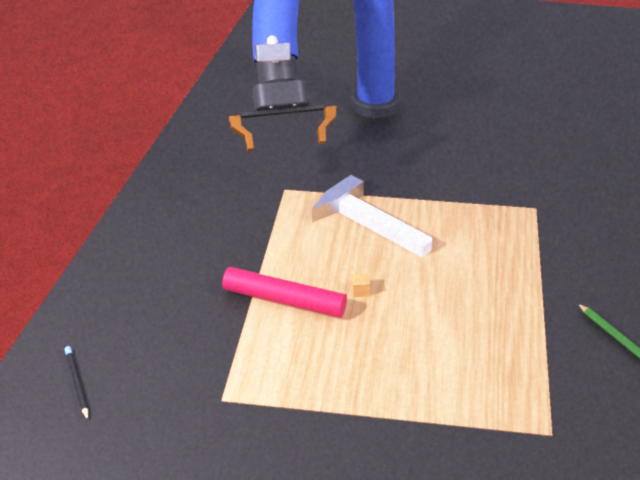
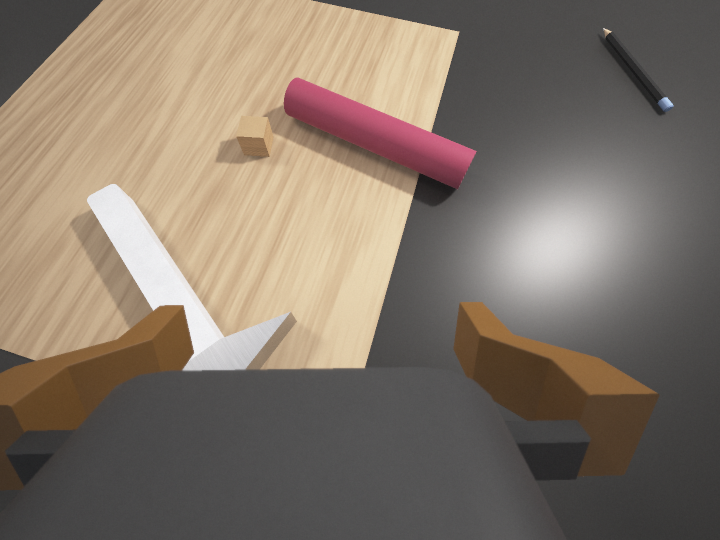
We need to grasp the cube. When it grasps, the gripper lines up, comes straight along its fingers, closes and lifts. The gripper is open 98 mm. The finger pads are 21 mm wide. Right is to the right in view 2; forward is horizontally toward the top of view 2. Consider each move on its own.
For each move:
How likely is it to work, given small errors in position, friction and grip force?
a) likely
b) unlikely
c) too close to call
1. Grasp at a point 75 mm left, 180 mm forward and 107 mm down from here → c
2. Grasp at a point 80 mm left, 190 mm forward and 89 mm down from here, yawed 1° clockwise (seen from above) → b
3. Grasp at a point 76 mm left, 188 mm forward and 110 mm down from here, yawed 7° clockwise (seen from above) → a
